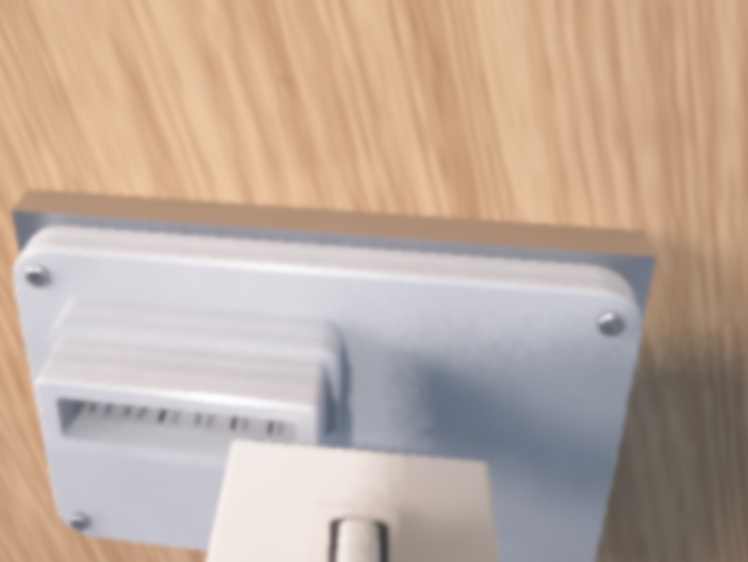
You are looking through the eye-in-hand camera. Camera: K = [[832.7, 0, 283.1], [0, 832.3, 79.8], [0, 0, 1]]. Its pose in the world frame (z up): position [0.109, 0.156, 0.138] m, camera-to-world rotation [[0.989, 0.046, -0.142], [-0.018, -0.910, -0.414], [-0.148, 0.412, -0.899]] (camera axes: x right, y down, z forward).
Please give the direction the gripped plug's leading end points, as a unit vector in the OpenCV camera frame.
[0.12, -0.41, 0.90]

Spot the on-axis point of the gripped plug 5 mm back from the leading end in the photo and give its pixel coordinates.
(356, 497)

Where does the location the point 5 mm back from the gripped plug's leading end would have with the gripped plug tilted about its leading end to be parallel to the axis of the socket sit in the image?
(355, 497)

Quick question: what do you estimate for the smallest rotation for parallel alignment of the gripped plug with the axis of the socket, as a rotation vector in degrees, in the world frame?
[0, -2, 0]

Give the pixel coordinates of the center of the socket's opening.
(175, 430)

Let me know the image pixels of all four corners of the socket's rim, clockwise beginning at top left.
(55, 397), (297, 422), (298, 464), (62, 438)

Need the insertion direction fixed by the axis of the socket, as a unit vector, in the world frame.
[0.00, 0.00, -1.00]

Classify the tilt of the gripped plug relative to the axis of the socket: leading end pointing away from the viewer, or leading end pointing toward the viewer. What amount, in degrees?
0 degrees

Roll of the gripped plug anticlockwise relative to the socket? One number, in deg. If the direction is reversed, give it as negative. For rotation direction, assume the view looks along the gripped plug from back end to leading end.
0

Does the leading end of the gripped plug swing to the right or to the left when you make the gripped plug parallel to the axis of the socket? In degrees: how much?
Right, 2 degrees

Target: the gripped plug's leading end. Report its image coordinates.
(357, 469)

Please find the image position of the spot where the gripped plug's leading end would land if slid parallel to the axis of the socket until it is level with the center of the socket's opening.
(358, 460)

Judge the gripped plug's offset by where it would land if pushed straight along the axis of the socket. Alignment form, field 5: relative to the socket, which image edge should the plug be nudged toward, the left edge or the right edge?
Left edge

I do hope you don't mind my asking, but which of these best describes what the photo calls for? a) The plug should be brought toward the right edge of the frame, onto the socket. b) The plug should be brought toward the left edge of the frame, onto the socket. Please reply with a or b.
b

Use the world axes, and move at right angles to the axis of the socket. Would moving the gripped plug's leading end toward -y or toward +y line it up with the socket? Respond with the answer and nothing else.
+y

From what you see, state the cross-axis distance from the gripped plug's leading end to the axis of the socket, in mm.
29.4 mm
